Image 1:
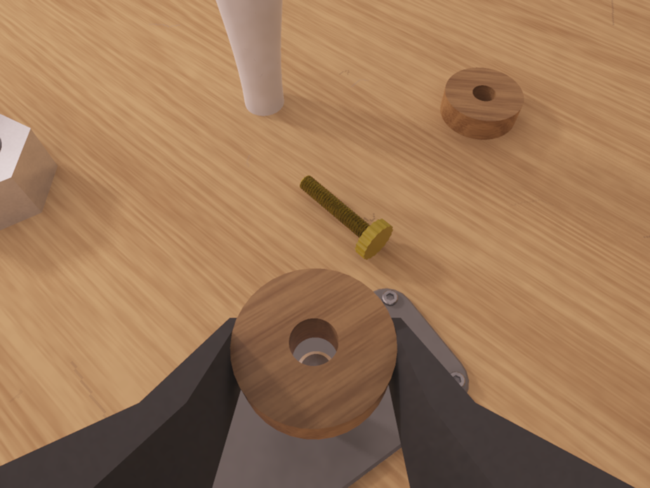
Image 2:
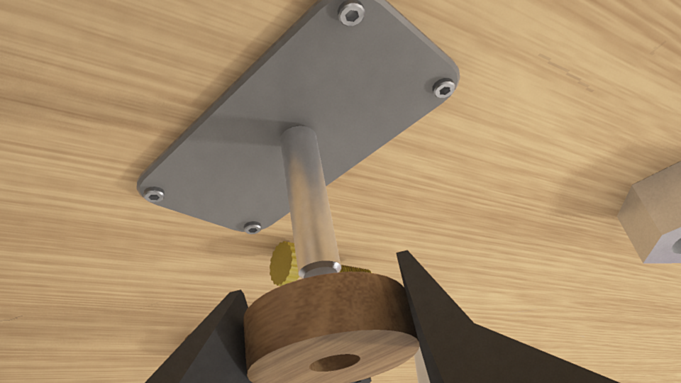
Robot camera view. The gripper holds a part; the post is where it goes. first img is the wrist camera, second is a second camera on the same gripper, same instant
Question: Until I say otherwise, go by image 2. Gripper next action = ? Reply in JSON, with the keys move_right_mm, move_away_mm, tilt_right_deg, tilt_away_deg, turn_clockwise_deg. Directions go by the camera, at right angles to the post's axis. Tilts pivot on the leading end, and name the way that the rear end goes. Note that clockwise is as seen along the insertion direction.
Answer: {"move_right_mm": 0.0, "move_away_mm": 0.2, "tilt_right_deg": 0, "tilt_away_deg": 0, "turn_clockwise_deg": 0}
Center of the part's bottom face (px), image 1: (315, 359)
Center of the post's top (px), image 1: (315, 368)
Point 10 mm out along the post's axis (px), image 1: (314, 353)
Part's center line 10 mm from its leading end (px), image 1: (313, 342)
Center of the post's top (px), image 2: (320, 275)
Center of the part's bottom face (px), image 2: (326, 309)
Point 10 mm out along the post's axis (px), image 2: (328, 322)
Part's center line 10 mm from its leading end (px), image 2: (334, 360)
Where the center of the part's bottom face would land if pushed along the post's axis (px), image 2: (320, 274)
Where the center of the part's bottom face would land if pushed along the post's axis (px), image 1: (315, 369)
